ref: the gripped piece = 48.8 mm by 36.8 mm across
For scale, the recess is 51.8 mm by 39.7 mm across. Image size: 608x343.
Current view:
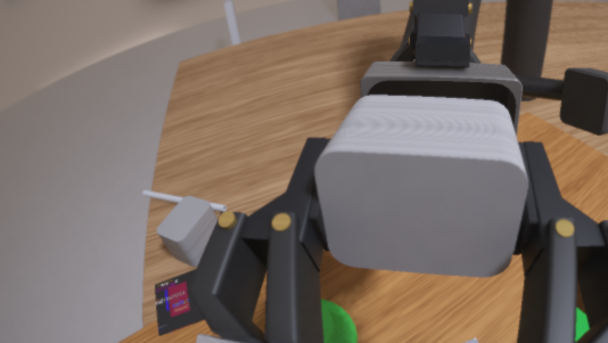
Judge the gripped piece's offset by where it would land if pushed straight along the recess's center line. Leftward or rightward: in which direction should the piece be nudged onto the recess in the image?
Rightward
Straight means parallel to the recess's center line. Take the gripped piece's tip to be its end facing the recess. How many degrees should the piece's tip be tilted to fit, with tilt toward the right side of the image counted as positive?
-4.7°
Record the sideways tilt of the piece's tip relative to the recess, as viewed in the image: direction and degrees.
Right, 4.7°
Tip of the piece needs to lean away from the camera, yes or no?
Yes
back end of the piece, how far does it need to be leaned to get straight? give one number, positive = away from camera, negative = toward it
-3.0°
